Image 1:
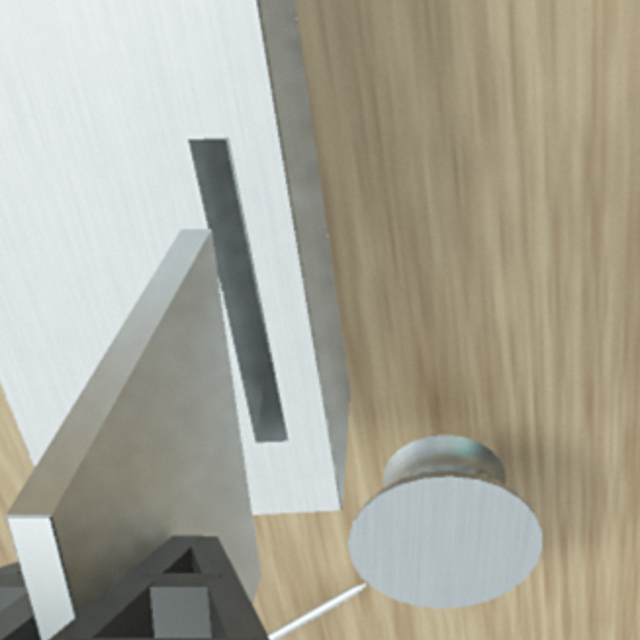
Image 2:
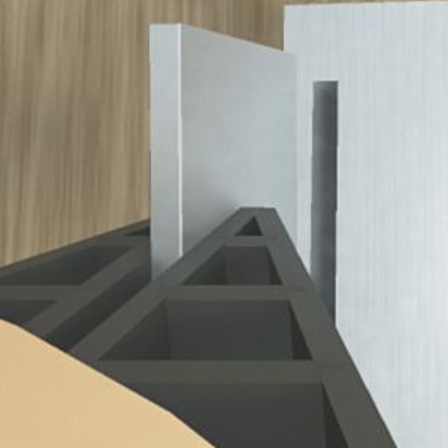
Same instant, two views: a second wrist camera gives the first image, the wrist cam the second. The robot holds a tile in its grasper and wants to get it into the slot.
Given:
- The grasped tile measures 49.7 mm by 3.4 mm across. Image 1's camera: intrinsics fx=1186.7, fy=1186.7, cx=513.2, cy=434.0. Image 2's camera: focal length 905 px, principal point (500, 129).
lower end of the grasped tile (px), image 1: (225, 416)
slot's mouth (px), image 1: (243, 306)
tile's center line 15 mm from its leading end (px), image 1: (197, 485)
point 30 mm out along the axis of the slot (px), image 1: (216, 454)
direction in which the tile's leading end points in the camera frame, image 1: [0.00, -0.53, 0.85]
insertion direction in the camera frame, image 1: [-0.06, -0.67, 0.74]
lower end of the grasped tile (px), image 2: (287, 203)
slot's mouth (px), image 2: (323, 211)
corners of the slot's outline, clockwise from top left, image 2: (312, 81), (338, 80), (335, 347), (308, 348)
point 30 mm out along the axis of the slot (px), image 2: (276, 198)
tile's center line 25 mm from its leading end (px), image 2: (244, 221)
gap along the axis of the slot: 23.4 mm
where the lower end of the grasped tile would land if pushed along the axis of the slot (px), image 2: (322, 212)
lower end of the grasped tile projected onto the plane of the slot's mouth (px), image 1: (245, 304)
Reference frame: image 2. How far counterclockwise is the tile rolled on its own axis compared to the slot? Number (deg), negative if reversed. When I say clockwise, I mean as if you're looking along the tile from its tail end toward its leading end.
-1
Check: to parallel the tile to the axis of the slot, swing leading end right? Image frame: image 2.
yes
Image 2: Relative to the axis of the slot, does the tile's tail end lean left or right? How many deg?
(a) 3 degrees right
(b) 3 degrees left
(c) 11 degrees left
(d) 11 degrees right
a
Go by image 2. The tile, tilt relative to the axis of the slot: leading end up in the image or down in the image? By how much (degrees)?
10 degrees up
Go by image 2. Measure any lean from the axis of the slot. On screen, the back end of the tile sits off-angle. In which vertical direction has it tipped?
Down
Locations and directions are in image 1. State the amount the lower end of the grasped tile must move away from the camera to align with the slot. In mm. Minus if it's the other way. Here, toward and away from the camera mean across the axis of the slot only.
0.3
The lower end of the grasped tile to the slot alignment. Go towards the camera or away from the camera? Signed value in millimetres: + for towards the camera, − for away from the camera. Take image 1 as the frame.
-0.3
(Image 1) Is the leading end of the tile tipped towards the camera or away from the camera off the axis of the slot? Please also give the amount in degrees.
9 degrees away
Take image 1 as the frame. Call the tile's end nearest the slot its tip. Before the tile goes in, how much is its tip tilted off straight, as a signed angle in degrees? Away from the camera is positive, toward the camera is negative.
+9°
